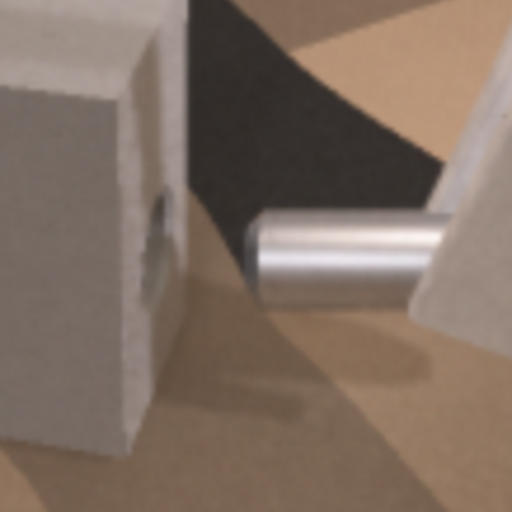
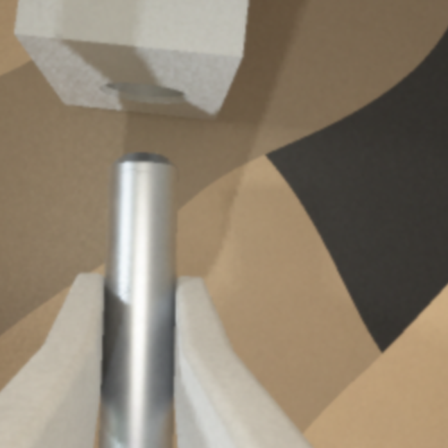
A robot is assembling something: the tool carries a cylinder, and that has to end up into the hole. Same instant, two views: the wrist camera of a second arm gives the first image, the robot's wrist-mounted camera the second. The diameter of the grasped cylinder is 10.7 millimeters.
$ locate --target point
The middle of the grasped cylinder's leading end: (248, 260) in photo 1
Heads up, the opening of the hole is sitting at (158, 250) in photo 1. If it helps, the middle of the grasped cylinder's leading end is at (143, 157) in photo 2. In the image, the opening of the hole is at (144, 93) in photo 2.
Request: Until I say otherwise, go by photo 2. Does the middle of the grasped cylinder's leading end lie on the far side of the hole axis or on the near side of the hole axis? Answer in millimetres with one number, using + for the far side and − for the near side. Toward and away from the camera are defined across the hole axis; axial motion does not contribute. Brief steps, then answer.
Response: Photo 2: tip at (143, 157), hole at (144, 93)
Photo 1: tip at (248, 260), hole at (158, 250)
Let g be the gap along the axis, d the offset away from photo 2's camera, and s the offset to the right in photo 2
s ≈ 0.9 mm
In photo 2 it looks 9.7 mm out along the axis: 0.98 g + 0.2 d = 9.7
In photo 1 it looks -0.3 mm across the axis (down is positive): 0.83 d - 0.56 s = -0.3
Solving: g = 9.8 mm, d = 0.2 mm
Answer: +0.2

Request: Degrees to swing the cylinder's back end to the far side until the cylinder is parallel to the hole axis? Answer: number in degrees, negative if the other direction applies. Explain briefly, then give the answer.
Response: Tip at (143, 157)
30 mm back along its center line: (138, 358)
If it were straight, that would be at (121, 354)
The difference has a component of 3.3 px to the near side
At about 1.1 px/mm, that's 3.3 / 1.1 = 3.0 mm
Its back end leans asin(3.0 / 30) = 6° that way, so its tip points to the far side
Answer: +6

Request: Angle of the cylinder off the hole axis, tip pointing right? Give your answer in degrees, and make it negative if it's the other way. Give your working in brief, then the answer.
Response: Tip at (143, 157)
30 mm back along its center line: (138, 358)
If it were straight, that would be at (121, 354)
The difference has a component of 17.0 px right
At about 6.75 px/mm, that's 17.0 / 6.75 = 2.5 mm
Its back end leans asin(2.5 / 30) = 5° that way, so its tip points left
Answer: -5
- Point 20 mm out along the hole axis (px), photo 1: (339, 276)
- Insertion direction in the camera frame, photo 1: [-0.99, -0.14, 0.08]
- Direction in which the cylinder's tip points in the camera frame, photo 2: [0.03, -0.98, 0.19]
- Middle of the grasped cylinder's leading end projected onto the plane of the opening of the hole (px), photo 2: (150, 94)
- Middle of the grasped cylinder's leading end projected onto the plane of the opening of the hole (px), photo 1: (161, 247)

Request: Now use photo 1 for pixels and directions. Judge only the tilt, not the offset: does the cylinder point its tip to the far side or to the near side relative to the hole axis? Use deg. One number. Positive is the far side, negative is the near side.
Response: -1
